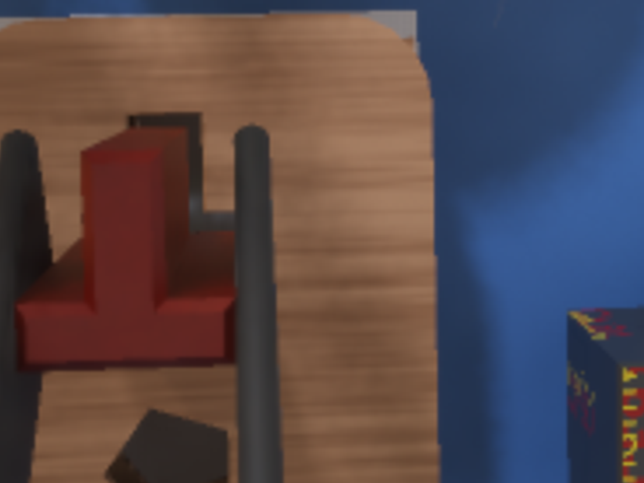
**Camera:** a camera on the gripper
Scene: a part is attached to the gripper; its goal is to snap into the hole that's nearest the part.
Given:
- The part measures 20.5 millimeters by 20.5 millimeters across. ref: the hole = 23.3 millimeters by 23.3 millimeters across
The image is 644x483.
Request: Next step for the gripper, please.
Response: It's lined up and straight, so slide it straight in.
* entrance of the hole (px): (166, 197)
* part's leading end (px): (160, 203)
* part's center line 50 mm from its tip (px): (132, 246)
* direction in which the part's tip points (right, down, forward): [-0.06, -0.04, 1.00]
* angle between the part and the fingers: 37°
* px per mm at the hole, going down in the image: 7.0
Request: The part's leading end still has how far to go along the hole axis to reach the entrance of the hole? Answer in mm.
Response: Hard to tell from nearly end-on: probably 0 to 16 mm. A side view would help.
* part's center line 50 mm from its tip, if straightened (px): (133, 243)
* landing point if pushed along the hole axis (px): (165, 197)
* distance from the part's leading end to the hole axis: 0.1 mm
